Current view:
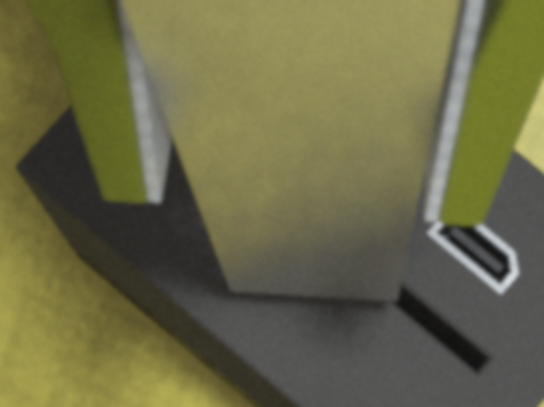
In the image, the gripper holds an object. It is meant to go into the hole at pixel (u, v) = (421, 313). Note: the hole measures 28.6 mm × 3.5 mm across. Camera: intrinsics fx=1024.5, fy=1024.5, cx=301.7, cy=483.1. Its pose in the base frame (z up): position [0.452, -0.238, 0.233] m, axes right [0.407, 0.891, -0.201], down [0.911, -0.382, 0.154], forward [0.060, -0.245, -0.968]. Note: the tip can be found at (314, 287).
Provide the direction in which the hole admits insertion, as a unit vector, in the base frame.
[0.14, -0.28, -0.95]

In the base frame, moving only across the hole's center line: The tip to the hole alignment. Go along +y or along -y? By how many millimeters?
+y, 16.1 mm

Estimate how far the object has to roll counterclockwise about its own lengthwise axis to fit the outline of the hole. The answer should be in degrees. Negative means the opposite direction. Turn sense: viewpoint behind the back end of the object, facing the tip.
-36

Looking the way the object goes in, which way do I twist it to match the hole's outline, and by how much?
Clockwise, 36°

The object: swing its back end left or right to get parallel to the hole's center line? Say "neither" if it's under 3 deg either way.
neither

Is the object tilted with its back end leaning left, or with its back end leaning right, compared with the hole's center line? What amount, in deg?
Left, 2 deg

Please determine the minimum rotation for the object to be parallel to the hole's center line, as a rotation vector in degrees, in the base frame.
[-2, 1, -1]

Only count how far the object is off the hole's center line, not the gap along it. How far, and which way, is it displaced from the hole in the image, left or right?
19.0 mm left

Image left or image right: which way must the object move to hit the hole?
Image right
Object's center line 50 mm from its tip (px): (304, 169)
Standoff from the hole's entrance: 7.5 mm
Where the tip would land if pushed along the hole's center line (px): (313, 299)
